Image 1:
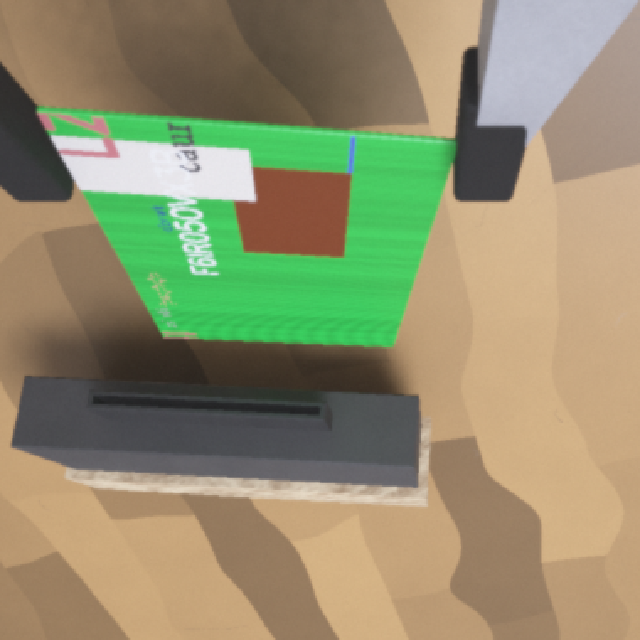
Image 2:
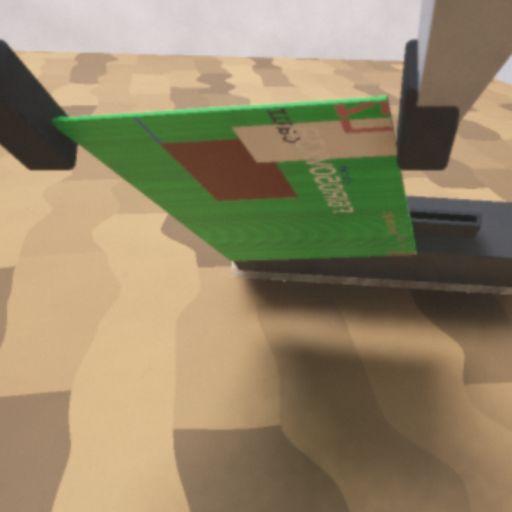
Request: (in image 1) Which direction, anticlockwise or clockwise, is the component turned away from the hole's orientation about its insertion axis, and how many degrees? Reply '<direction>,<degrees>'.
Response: anticlockwise,3
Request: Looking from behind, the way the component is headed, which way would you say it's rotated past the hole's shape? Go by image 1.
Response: Counterclockwise.
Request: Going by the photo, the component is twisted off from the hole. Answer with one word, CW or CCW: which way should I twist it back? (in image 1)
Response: CW
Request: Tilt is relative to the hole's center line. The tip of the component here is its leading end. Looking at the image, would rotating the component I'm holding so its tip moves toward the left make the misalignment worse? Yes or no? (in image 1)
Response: Yes
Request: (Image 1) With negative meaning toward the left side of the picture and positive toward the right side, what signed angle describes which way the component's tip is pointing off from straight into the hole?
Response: -9°
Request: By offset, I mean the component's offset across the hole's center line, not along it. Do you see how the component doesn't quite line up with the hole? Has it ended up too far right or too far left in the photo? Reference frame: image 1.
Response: It's ended up too far right.
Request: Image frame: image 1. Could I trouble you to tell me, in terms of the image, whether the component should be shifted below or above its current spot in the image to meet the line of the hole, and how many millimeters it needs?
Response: Below, 14.7 mm
